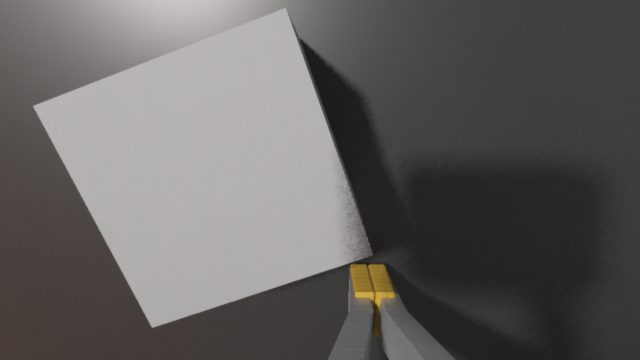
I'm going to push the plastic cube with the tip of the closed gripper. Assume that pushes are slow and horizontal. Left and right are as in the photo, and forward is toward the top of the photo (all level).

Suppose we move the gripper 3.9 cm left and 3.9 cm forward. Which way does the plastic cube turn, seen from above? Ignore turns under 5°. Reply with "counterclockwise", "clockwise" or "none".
clockwise

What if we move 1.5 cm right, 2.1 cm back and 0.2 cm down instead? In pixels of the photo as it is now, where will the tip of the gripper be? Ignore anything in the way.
(408, 335)

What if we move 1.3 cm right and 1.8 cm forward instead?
(409, 232)
